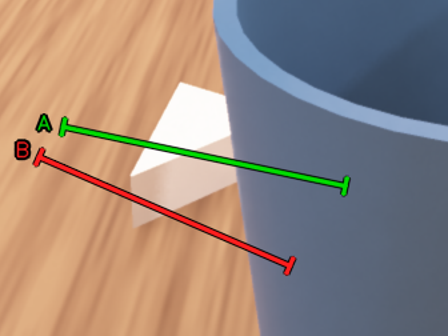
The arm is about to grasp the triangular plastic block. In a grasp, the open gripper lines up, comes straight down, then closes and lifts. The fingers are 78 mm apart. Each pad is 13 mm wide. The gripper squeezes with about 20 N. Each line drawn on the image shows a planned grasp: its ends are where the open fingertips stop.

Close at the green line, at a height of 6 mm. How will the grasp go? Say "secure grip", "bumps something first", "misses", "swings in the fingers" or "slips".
secure grip
